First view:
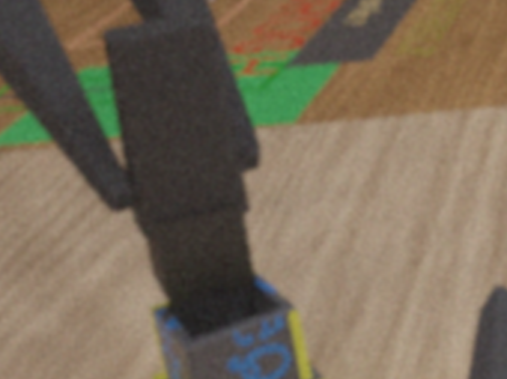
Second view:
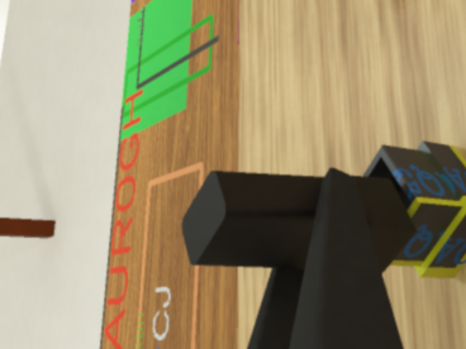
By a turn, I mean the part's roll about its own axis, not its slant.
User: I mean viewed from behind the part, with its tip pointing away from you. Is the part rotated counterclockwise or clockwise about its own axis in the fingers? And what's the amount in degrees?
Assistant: 6.0 deg clockwise
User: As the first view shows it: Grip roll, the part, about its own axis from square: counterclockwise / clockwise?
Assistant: Clockwise
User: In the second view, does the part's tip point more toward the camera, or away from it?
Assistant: Away
